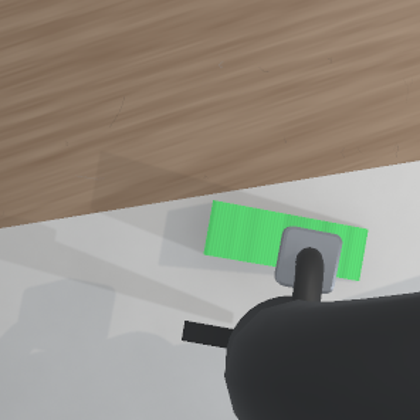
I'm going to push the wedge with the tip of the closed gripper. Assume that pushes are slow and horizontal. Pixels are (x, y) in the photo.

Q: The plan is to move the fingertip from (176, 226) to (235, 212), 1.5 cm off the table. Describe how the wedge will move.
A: It slides, and turns clockwise by about 15° (seen from above).
